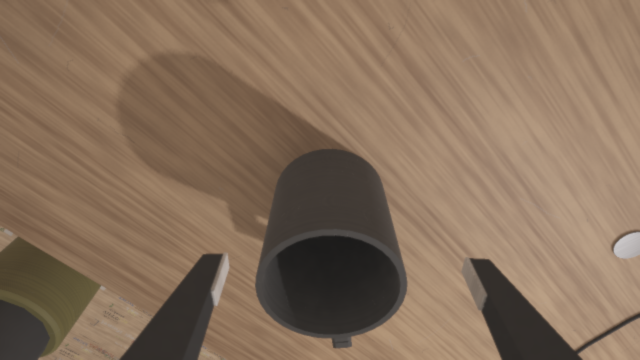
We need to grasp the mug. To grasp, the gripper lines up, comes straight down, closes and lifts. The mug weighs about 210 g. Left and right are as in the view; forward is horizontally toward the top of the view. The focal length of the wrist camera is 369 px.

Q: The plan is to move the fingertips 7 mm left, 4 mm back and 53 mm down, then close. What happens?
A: It slips out as the fingers close.

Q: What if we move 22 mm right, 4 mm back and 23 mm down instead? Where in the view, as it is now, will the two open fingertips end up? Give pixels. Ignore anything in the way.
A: (291, 231) and (494, 234)

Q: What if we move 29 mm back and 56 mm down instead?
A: (257, 230) and (420, 233)

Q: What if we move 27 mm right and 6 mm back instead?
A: (298, 272) and (528, 276)

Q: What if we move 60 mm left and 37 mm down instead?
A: (118, 204) and (309, 208)

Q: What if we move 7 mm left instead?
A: (209, 259) and (444, 263)

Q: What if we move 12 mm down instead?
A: (234, 238) and (452, 242)

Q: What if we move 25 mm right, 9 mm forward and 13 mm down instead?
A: (294, 219) and (518, 223)
